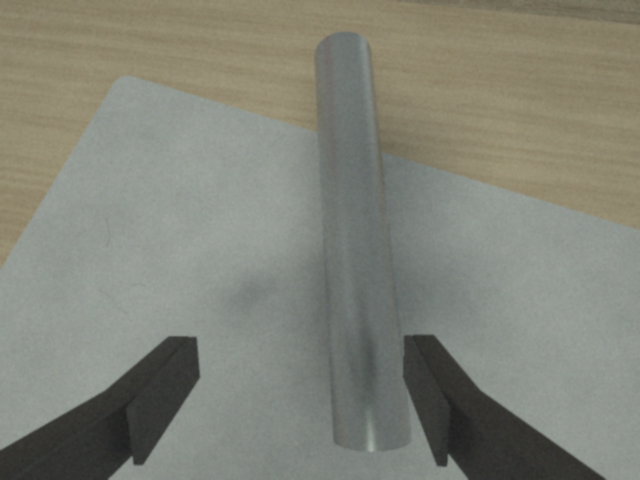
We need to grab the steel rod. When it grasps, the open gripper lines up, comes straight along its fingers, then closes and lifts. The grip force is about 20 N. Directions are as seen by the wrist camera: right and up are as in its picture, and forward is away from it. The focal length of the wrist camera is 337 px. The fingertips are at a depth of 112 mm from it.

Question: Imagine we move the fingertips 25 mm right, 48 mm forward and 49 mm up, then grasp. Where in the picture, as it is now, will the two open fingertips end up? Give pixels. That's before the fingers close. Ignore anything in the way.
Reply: (286, 218) and (430, 216)

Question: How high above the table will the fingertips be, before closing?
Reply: 36 mm

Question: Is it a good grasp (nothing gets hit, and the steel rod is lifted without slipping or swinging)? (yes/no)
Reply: no

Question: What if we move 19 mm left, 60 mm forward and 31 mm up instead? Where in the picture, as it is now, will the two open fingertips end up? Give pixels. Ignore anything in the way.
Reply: (203, 256) and (336, 255)

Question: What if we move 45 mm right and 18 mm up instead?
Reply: (334, 303) and (540, 301)
